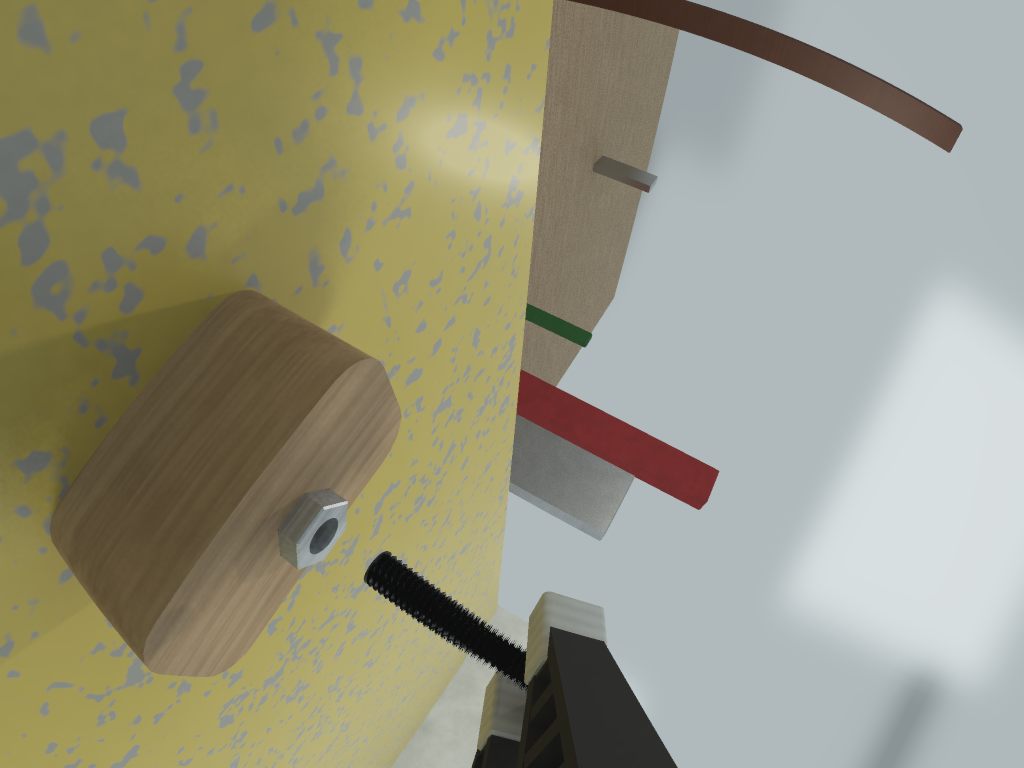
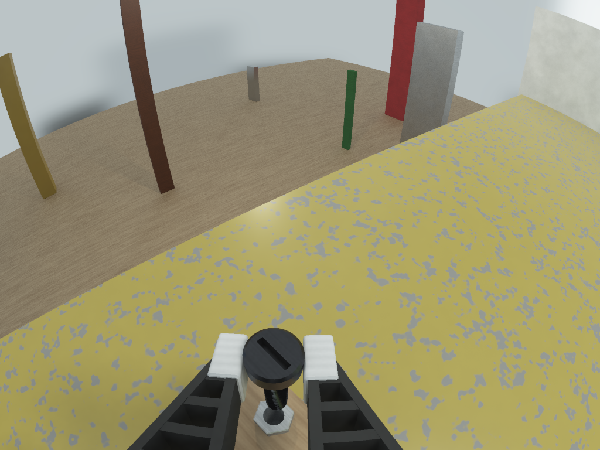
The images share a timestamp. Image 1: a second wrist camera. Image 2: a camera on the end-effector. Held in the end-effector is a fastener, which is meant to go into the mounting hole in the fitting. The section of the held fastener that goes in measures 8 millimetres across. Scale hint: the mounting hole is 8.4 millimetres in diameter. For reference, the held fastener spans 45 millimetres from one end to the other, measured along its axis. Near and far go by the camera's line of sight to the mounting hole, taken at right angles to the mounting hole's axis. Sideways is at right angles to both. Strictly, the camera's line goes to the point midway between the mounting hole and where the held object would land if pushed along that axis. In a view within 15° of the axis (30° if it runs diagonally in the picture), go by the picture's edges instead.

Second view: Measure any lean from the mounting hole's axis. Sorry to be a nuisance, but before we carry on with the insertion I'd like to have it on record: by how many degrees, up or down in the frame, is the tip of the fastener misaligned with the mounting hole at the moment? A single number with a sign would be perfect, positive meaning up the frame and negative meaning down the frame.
+1.6°
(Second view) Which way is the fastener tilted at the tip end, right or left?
Left
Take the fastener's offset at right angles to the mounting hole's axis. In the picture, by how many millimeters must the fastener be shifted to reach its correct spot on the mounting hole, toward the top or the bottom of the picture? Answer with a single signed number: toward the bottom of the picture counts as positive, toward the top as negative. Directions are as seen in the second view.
+3.2 mm
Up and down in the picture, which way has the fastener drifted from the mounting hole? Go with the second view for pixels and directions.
Up
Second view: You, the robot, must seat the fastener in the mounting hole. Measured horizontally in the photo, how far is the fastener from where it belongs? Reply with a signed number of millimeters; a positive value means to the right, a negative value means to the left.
+1.7 mm
